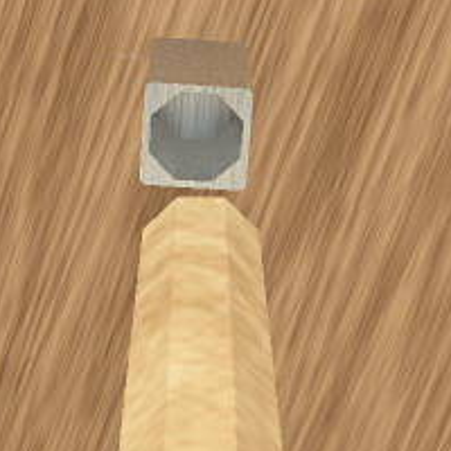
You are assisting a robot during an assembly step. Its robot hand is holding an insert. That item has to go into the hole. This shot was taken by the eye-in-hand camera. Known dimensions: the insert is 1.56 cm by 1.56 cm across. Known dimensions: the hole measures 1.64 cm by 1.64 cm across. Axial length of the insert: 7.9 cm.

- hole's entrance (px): [196, 137]
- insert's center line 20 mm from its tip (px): [200, 314]
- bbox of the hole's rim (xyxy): [148, 91, 243, 181]
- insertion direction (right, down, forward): [0.00, -0.27, 0.96]
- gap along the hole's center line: 58.2 mm
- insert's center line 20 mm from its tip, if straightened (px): [200, 314]
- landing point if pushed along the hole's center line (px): [200, 125]
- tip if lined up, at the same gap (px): [194, 265]

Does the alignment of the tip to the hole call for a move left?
yes

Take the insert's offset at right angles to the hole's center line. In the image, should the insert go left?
Yes

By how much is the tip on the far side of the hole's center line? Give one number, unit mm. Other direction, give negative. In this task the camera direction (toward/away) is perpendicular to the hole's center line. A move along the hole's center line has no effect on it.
-2.1

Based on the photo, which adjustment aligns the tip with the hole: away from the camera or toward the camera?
away
